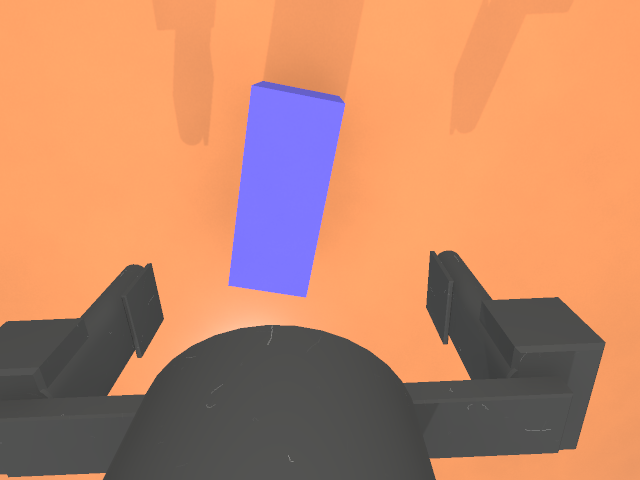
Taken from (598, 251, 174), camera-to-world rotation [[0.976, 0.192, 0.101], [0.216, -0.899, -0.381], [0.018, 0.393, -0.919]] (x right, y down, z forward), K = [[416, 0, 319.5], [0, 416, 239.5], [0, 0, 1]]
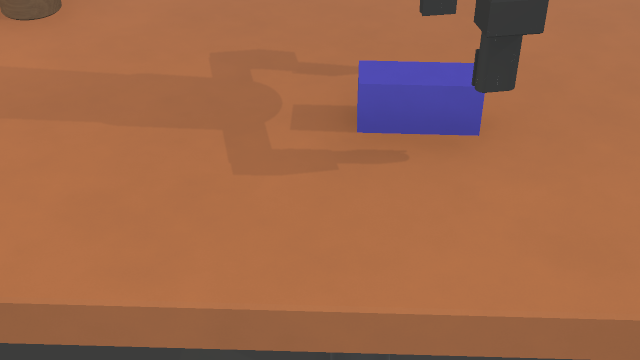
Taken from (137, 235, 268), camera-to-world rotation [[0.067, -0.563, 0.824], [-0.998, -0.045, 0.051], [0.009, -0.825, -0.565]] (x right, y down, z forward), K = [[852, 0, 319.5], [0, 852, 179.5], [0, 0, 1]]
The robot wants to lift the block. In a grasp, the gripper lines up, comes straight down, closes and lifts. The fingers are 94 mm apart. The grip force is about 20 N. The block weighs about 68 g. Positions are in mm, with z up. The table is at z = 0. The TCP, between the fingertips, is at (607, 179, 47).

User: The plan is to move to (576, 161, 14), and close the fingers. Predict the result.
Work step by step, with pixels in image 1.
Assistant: Open fingertips: (108, 275) and (326, 265)
Their height above the table: 14 mm
Way in: clear.
The fingers overlap it by 19 mm from their tips.
They meet a corner or a slope.
That's too steep for friction to hold.
Answer: It slips out as the fingers close.

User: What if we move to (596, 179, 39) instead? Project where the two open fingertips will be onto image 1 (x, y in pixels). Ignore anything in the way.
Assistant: (135, 275) and (394, 263)

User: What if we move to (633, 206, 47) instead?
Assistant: (245, 236) and (529, 224)

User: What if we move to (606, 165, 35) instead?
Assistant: (164, 306) and (405, 296)

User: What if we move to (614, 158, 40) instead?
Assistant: (180, 332) and (424, 321)

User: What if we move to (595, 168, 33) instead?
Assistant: (139, 292) and (381, 281)

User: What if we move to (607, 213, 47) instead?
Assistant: (165, 202) and (460, 189)

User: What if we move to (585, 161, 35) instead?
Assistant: (109, 305) and (351, 294)
